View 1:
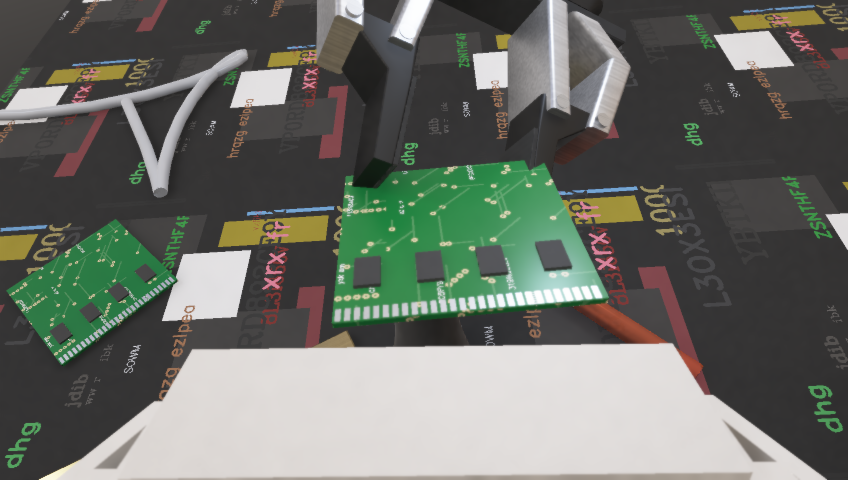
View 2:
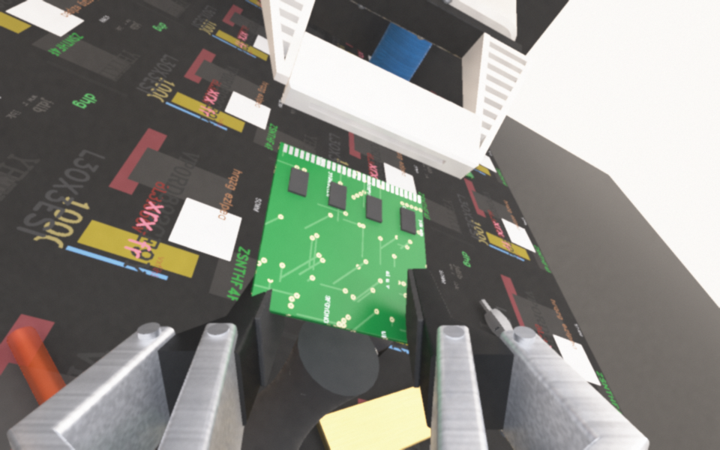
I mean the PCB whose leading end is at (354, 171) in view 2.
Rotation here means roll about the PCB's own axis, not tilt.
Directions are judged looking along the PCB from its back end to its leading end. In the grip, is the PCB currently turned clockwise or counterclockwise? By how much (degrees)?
28.7° clockwise
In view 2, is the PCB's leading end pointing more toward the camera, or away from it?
Away
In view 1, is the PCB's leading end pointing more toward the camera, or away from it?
Toward
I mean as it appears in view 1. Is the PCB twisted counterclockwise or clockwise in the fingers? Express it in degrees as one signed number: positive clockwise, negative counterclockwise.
-28.7
